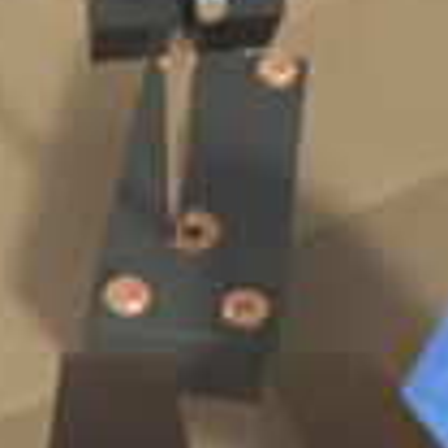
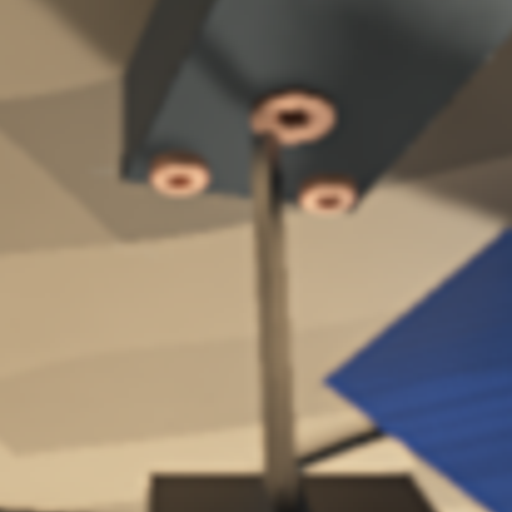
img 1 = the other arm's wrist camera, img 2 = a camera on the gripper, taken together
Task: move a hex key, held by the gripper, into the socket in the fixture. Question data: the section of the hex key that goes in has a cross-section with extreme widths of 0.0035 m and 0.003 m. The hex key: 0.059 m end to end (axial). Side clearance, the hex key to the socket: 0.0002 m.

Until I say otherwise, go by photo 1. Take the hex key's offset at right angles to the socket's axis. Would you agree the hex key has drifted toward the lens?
Yes

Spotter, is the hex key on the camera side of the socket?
Yes

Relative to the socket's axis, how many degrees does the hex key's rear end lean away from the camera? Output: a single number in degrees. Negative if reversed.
1.5

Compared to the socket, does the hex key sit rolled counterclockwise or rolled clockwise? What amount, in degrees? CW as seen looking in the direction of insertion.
Hard to tell from this view: probably between 9.0° clockwise and 50.0° counterclockwise. A closer look or another angle would help.
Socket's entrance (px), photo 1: (191, 229)
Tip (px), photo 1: (175, 233)
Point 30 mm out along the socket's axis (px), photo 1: (196, 85)
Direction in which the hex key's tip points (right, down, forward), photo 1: [0.02, 0.72, 0.70]
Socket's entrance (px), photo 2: (292, 119)
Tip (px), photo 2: (264, 136)
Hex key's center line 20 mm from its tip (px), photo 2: (272, 310)
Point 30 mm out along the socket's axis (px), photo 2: (305, 393)
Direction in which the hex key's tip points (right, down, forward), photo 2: [-0.01, -0.90, 0.44]
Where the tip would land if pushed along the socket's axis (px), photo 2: (264, 126)
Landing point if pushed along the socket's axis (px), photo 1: (175, 238)

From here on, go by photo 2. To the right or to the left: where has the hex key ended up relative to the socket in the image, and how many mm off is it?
To the left, 2.9 mm
